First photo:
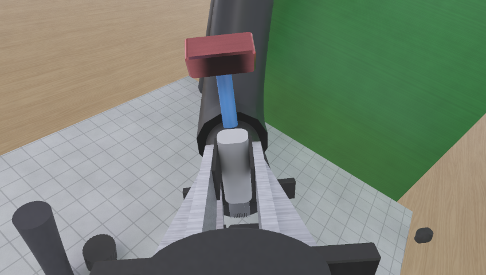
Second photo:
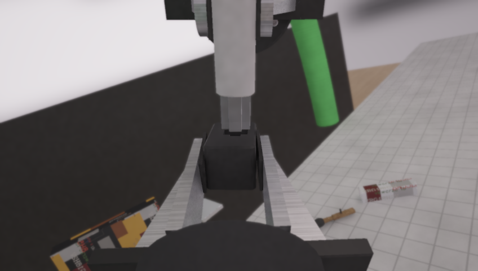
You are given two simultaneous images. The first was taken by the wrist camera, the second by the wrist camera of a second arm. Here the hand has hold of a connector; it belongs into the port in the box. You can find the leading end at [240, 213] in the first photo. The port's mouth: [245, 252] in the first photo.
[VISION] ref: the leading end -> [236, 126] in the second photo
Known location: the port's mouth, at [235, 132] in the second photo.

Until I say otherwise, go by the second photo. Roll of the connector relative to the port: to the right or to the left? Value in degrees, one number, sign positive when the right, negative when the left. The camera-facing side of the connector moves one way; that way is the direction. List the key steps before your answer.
Across its leading end, its midline runs from [222, 125] to [250, 126]
Matched to the port, that would run from [222, 125] to [250, 126]
So it's rolled about 0°
Final answer: 0
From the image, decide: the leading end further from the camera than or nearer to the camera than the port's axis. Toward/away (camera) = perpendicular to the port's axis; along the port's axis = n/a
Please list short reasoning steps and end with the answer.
The second photo: leading end at [236, 126], port at [235, 132]
The first photo: leading end at [240, 213], port at [245, 252]
Let g be the gap along the axis, d the offset away from the second photo's camera, and s the offset to the right in the second photo
s ≈ 0.3 mm
In the second photo it looks 2.5 mm out along the axis: 0.94 g + 0.35 d = 2.5
In the first photo it looks 21.3 mm out along the axis: 0.45 g - 0.89 d - 0.08 s = 21.3
Solving: g = 9.7 mm, d = -19.0 mm
Final answer: Nearer
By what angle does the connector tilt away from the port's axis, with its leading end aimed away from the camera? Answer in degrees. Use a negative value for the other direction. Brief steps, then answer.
If it were straight, the connector would be seen about 71° from end-on
It's seen about 64° from end-on
Its tail end leans 71 - 64 = 7° nearer to the camera, so its leading end points further from the camera
Final answer: 7
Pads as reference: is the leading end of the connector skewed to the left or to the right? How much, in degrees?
0°
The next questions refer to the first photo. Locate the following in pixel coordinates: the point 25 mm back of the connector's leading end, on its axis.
[237, 182]
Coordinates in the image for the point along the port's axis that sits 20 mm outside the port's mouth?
[244, 233]
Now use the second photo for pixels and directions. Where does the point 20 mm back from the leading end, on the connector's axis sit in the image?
[235, 79]
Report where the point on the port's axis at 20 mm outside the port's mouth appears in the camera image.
[234, 92]
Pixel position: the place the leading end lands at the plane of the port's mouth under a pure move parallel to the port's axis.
[237, 147]
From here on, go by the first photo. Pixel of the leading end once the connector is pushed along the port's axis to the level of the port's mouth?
[241, 222]
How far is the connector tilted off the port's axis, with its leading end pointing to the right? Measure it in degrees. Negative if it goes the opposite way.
1
